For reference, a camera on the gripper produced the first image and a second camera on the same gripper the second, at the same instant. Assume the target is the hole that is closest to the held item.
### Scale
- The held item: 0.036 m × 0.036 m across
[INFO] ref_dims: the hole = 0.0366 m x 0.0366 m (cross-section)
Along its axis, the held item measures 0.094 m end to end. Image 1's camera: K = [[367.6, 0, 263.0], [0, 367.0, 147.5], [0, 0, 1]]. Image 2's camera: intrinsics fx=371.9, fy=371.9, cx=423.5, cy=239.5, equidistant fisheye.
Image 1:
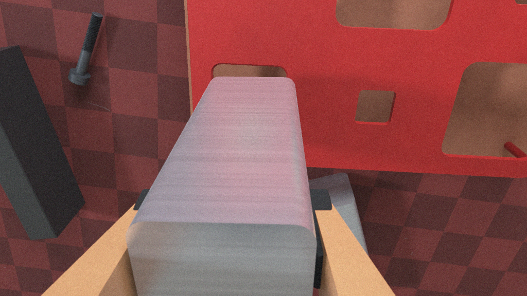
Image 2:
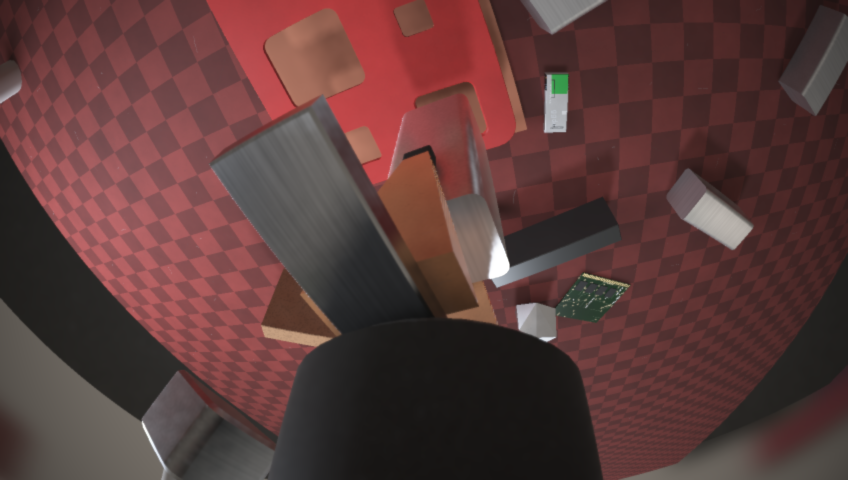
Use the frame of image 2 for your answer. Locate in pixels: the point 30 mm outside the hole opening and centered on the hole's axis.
[453, 136]

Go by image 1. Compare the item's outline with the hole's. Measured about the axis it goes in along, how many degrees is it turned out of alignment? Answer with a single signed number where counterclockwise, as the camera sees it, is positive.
+2.1 degrees

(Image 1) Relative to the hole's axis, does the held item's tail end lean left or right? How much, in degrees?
0.4° right

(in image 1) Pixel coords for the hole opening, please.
[248, 101]

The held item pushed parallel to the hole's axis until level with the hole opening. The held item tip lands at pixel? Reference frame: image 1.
[256, 95]

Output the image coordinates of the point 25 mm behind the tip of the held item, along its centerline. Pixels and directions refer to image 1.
[248, 143]

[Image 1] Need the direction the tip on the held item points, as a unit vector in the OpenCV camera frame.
[0.04, -0.45, 0.89]

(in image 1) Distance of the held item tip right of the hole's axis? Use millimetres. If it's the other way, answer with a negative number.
+3

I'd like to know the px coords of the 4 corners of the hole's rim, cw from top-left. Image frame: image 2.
[412, 99], [471, 80], [488, 133], [433, 149]

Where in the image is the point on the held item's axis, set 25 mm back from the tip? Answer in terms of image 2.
[444, 152]

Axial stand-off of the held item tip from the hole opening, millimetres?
30 mm

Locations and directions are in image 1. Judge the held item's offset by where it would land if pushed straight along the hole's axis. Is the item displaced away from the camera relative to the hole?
No

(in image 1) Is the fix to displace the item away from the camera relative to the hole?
Yes

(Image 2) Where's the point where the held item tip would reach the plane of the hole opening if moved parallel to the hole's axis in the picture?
[444, 112]

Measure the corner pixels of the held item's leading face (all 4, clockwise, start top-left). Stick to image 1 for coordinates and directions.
[208, 76], [295, 77], [292, 154], [213, 153]

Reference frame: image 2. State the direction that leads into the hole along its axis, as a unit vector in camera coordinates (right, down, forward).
[0.04, -0.65, 0.76]

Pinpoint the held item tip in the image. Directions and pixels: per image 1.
[252, 117]

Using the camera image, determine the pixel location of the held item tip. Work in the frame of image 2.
[444, 132]

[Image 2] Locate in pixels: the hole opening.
[451, 116]

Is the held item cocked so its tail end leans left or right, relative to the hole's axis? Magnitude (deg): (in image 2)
0.3° left
